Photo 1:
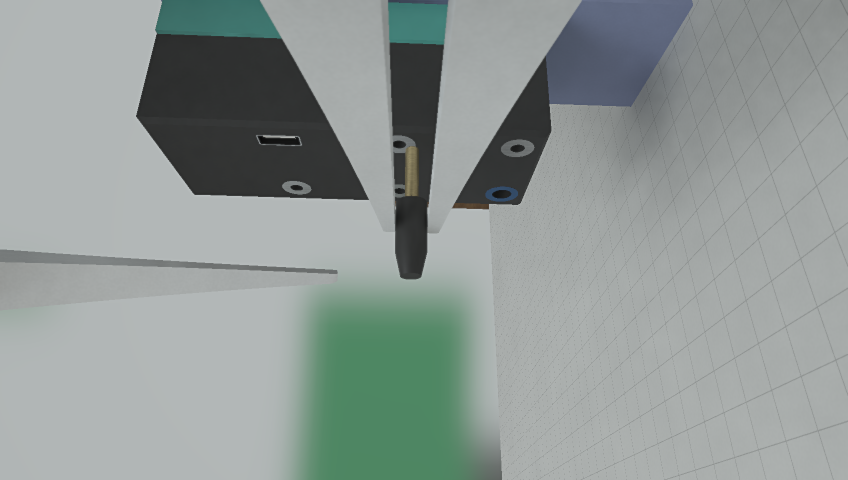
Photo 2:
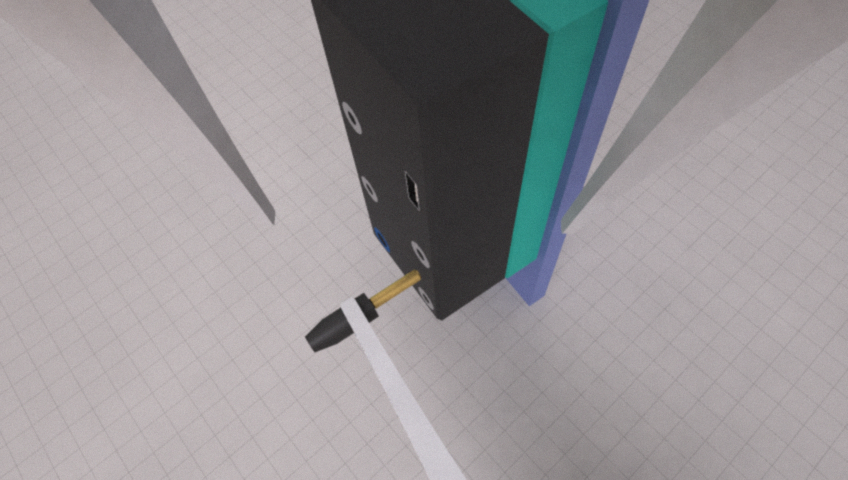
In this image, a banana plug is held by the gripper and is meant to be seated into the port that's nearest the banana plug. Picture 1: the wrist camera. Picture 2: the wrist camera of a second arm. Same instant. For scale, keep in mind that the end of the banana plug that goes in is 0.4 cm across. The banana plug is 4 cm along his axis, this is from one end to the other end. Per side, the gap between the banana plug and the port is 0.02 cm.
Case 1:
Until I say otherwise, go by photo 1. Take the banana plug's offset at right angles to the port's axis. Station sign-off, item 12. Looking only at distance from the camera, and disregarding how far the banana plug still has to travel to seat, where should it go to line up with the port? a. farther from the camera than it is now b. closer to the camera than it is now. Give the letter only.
a

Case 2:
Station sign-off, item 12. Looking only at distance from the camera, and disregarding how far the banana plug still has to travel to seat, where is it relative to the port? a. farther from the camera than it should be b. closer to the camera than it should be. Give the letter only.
b

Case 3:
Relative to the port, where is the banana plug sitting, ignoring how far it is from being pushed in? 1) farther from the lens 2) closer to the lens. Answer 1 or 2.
2

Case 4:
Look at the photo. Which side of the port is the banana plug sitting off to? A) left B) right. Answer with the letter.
B

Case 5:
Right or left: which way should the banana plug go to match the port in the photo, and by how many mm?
Left, 4.0 mm

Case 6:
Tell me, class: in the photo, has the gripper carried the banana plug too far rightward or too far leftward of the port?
It has carried it too far rightward.
